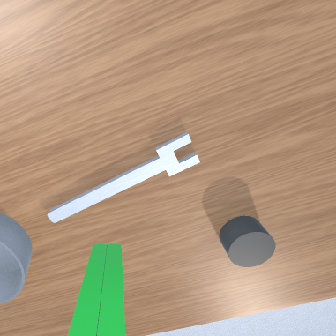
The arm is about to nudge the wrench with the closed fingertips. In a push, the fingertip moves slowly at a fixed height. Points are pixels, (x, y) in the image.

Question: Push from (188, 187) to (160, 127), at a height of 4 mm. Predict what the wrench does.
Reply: It slides, and turns counterclockwise by about 30° (seen from above).
